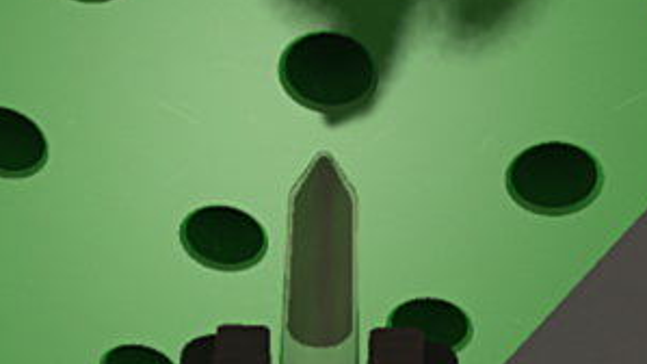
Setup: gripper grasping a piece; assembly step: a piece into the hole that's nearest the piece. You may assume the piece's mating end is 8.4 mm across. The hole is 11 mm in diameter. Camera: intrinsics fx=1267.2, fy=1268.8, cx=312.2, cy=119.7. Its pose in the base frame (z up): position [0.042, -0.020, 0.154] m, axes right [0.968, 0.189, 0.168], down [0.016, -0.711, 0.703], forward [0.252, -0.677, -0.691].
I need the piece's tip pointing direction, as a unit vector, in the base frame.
[0.20, -0.05, -0.98]
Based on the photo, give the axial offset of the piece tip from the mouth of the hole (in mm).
4
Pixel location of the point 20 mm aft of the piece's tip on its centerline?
(321, 276)
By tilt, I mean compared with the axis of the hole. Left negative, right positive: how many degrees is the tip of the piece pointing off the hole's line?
-5.5°
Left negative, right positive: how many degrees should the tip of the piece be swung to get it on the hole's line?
5.5°
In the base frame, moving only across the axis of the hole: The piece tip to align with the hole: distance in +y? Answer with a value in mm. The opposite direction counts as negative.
10
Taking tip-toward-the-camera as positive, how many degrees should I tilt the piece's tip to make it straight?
-2.2 degrees
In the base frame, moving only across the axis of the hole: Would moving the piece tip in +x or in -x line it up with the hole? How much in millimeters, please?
2 mm -x
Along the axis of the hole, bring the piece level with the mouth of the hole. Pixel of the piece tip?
(327, 137)
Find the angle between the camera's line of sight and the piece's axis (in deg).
42.1
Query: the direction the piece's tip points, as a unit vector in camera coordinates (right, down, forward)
[0.02, -0.65, 0.76]
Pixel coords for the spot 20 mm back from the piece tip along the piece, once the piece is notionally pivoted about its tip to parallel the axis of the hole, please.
(305, 269)
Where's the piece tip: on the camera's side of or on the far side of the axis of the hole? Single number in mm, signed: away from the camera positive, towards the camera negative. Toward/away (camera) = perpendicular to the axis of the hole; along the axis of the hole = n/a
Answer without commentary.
10
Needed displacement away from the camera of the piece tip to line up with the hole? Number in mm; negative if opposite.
-10
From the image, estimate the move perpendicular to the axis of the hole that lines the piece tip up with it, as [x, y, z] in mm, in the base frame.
[-1.6, 9.7, -1.3]
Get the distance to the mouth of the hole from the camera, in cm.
15.5 cm
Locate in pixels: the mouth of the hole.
(328, 73)
